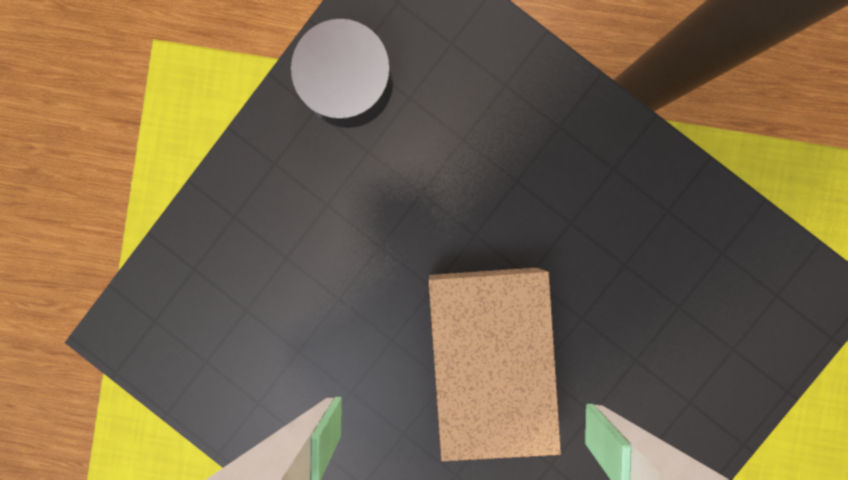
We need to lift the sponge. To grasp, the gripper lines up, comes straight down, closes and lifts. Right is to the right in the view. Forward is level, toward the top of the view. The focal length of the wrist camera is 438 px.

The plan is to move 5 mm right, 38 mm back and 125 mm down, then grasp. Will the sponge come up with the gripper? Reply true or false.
false

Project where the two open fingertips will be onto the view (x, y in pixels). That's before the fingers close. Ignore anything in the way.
(393, 392) and (524, 395)

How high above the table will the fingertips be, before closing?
20 mm
